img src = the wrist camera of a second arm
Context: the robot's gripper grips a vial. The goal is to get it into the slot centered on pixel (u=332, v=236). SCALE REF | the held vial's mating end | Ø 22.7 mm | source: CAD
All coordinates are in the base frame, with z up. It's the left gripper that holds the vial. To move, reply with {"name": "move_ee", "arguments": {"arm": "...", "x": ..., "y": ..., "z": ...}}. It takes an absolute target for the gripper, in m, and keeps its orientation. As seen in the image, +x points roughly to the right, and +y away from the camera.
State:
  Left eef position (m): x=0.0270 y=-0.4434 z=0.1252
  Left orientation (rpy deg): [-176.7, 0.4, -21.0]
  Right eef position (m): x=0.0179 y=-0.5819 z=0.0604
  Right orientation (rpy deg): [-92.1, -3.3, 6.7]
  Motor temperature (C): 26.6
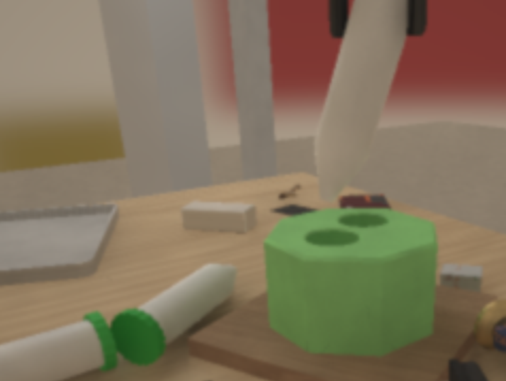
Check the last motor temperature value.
26.6 C
